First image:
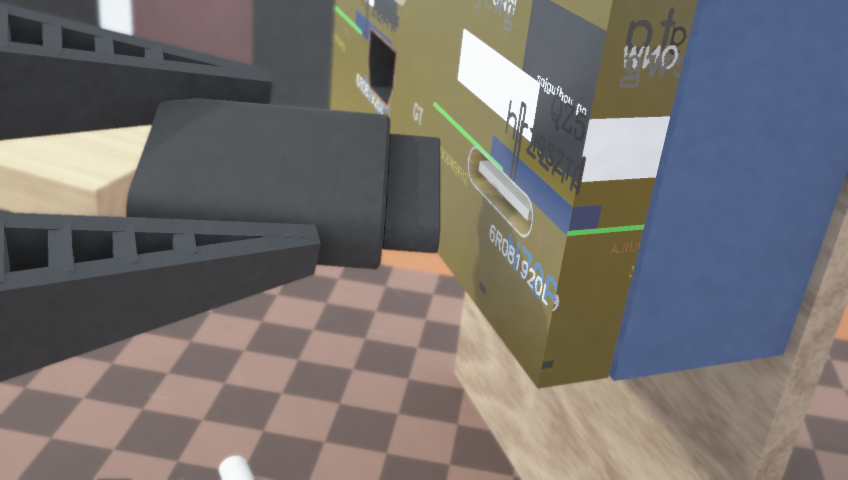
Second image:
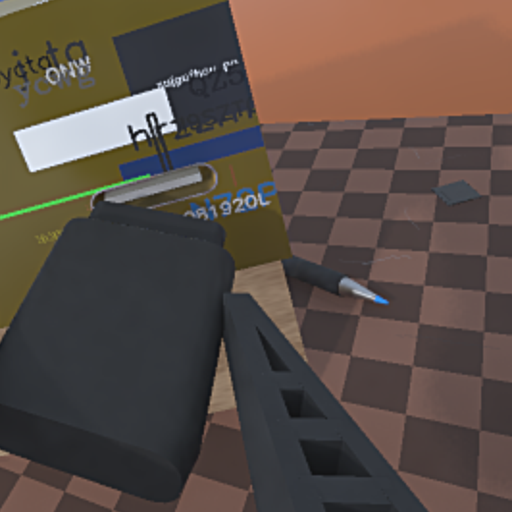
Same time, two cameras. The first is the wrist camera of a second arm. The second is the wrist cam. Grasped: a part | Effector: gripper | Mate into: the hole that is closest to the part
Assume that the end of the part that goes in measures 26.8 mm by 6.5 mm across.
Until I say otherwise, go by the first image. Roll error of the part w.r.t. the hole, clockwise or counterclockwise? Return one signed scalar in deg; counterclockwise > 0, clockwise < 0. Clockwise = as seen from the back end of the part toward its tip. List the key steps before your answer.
Across its tip, its midline runs from [436, 206] to [440, 179]
Matched to the hole, that would run from [436, 209] to [440, 176]
So it's rolled about 18° clockwise
Final answer: -18
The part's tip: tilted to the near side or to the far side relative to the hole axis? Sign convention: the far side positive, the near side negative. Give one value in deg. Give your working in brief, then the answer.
If it were straight, the part would be seen about 69° from end-on
It's seen about 86° from end-on
Its back end leans 86 - 69 = 17° to the far side, so its tip points to the near side
Final answer: -17
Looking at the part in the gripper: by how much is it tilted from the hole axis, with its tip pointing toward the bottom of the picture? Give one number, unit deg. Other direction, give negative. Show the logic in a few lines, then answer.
Tip at [438, 193]
50 mm back along its center line: [149, 170]
If it were straight, that would be at [141, 212]
The difference has a component of 43.6 px toward the top of the picture
At about 6.1 px/mm, that's 43.6 / 6.1 = 7.1 mm
Its back end leans asin(7.1 / 50) = 8° that way, so its tip points toward the bottom of the picture
Final answer: 8
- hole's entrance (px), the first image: [498, 189]
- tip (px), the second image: [157, 222]
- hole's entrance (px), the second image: [153, 191]
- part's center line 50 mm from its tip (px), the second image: [72, 450]
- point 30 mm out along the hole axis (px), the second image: [166, 282]
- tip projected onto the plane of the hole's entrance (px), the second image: [153, 191]
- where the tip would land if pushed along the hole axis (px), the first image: [498, 189]
